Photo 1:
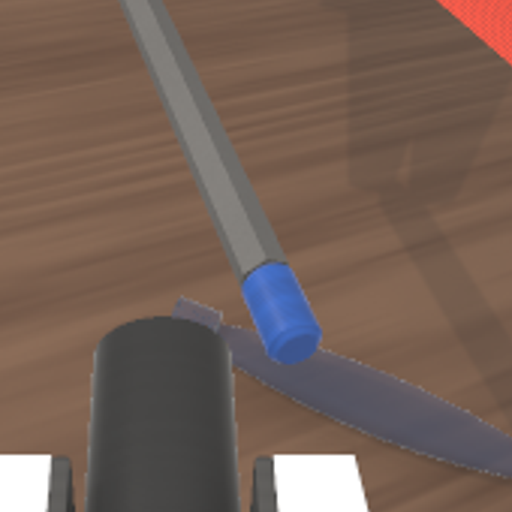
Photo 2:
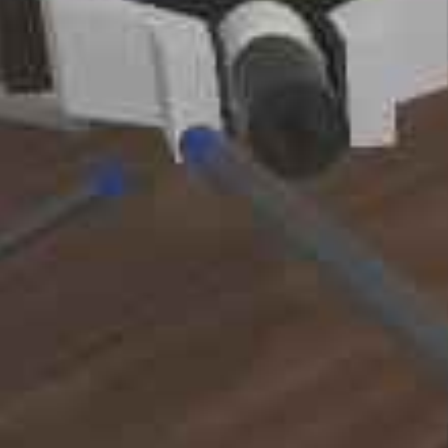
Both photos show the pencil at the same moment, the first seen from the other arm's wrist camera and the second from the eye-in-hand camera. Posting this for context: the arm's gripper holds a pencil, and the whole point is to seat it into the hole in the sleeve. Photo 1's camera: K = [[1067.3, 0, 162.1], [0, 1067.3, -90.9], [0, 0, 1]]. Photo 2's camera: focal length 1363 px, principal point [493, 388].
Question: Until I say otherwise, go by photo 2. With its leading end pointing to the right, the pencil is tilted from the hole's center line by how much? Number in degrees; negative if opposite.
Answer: -16
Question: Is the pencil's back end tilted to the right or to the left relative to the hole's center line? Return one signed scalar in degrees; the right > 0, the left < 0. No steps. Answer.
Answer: 16
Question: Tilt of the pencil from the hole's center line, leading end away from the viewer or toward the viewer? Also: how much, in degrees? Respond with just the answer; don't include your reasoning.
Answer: 4° toward
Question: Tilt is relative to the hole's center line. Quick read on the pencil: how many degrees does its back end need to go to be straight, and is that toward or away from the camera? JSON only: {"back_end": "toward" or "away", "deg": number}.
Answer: {"back_end": "toward", "deg": 4}
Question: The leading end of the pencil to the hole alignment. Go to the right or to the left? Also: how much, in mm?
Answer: 17.1 mm right
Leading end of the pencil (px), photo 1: [297, 349]
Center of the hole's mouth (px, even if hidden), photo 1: [162, 360]
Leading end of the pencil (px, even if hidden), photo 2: [197, 144]
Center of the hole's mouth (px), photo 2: [297, 131]
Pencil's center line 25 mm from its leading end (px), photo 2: [253, 190]
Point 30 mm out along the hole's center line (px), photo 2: [323, 192]
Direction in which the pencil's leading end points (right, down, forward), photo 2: [-0.52, -0.43, 0.74]
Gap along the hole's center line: 1.7 mm
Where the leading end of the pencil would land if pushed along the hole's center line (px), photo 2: [196, 140]
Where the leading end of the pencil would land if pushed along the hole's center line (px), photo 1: [299, 361]
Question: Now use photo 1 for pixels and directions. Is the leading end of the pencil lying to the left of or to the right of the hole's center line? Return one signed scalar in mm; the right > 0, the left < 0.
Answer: 17.4
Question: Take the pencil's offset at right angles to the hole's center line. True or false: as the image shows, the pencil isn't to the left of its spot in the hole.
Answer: True
